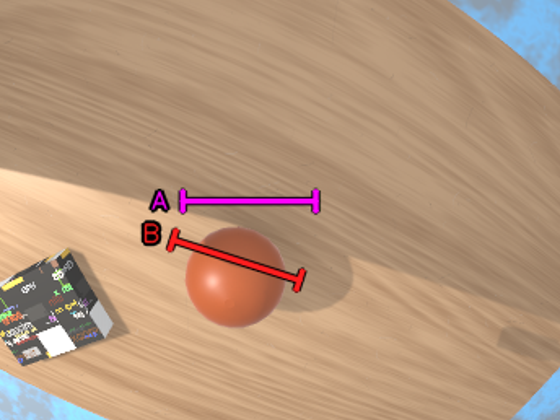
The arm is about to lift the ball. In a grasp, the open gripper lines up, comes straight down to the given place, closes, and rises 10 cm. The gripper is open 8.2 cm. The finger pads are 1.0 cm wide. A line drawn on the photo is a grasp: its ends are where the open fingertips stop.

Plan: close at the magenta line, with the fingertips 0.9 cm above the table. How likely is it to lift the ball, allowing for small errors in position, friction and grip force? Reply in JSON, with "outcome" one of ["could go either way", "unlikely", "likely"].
{"outcome": "unlikely"}
